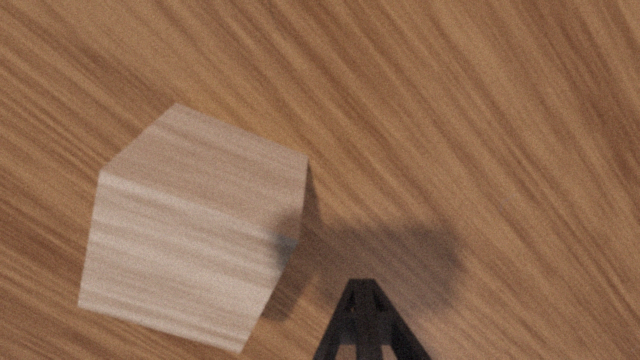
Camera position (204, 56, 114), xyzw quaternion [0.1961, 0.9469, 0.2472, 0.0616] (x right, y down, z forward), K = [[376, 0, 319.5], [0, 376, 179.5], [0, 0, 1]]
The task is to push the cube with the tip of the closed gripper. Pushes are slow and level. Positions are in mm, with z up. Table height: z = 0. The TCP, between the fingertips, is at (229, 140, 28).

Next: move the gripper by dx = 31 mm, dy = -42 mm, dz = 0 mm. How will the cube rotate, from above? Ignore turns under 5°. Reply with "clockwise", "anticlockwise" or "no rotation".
anticlockwise
